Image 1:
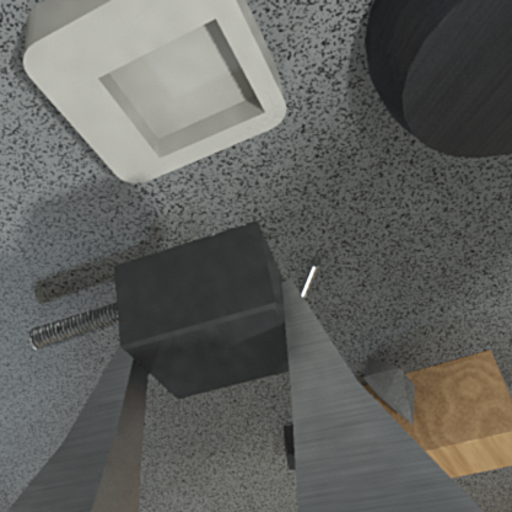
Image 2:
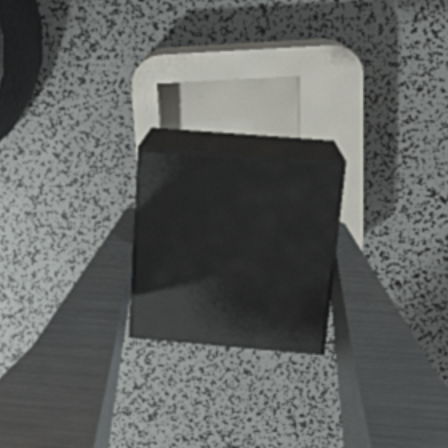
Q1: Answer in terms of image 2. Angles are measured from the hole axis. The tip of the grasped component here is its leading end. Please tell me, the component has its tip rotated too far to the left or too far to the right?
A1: Too far to the right.
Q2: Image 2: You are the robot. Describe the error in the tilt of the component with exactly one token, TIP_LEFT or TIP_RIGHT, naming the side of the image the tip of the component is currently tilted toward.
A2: TIP_RIGHT
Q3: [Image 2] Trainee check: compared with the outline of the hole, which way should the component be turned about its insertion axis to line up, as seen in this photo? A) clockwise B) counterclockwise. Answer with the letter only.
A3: B
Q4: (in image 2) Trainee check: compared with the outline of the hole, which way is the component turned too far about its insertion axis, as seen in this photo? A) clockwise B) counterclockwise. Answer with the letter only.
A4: A
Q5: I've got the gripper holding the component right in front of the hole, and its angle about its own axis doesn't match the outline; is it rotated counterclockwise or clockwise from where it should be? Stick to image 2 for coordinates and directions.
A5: It's rotated 6.7° clockwise from where it should be.
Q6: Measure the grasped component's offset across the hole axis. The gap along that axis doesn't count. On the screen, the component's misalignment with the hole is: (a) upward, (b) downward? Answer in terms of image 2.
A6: (a) upward
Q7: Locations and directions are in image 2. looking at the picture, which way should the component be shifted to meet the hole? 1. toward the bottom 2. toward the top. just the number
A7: 1
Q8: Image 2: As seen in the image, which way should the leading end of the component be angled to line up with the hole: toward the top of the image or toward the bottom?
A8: top
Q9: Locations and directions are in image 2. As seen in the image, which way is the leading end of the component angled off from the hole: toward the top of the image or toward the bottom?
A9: bottom
